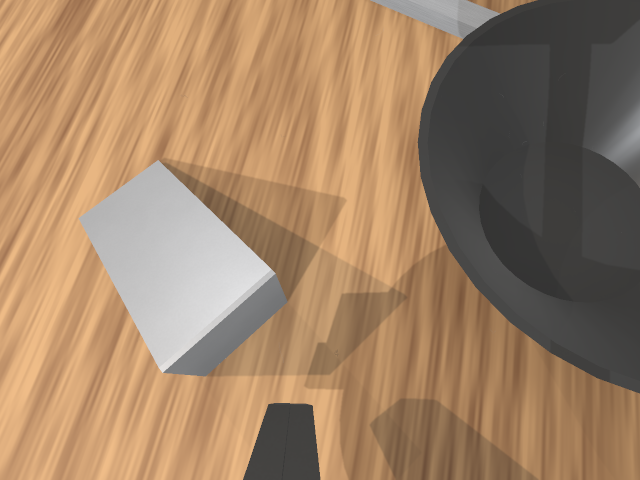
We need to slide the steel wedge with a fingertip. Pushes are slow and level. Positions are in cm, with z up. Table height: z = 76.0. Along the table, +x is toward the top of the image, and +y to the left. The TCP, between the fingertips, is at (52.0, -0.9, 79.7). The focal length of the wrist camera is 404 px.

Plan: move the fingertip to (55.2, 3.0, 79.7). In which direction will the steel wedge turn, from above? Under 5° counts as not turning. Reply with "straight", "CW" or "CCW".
CW
